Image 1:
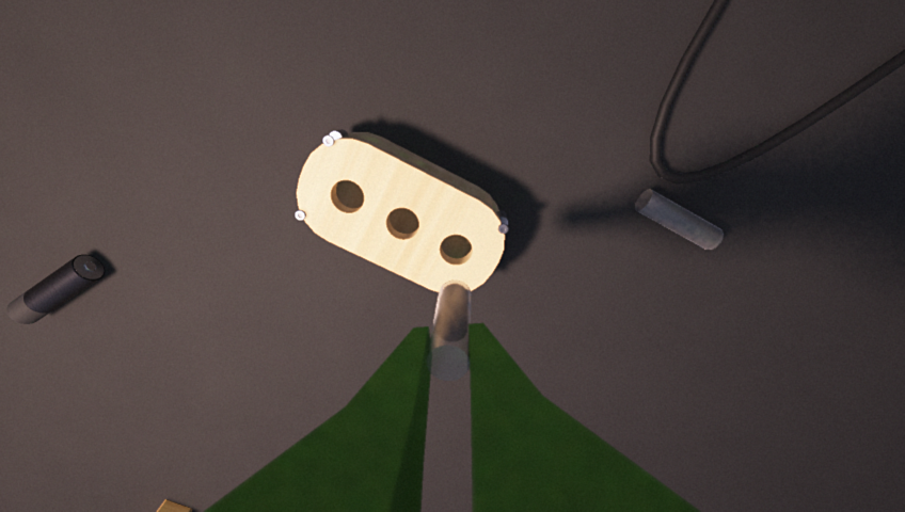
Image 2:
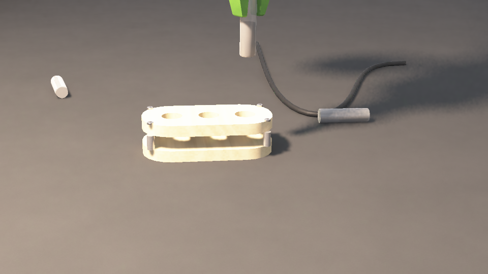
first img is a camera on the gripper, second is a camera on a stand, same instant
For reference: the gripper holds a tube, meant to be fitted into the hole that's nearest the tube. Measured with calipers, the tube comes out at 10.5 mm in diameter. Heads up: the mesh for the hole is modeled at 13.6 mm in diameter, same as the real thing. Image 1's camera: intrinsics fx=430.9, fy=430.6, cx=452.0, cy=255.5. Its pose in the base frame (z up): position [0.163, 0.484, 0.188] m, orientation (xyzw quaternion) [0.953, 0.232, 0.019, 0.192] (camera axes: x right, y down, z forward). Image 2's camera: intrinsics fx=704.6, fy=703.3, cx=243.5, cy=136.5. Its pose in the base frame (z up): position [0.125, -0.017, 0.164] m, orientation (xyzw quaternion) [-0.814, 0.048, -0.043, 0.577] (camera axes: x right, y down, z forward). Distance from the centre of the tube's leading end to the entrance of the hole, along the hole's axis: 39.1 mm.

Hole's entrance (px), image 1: (455, 249)
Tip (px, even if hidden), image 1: (455, 293)
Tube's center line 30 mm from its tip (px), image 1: (449, 345)
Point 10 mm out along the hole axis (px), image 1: (454, 259)
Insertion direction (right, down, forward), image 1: [0.05, -0.37, 0.93]
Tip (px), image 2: (247, 55)
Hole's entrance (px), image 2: (245, 114)
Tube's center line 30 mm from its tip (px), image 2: (248, 9)
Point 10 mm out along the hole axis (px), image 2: (245, 99)
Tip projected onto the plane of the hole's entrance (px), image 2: (246, 113)
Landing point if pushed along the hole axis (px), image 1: (459, 249)
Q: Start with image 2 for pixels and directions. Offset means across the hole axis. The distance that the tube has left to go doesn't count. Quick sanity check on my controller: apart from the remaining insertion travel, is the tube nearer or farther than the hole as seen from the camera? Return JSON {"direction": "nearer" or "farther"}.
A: {"direction": "farther"}
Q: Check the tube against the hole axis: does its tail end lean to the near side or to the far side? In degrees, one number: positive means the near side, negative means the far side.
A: 0
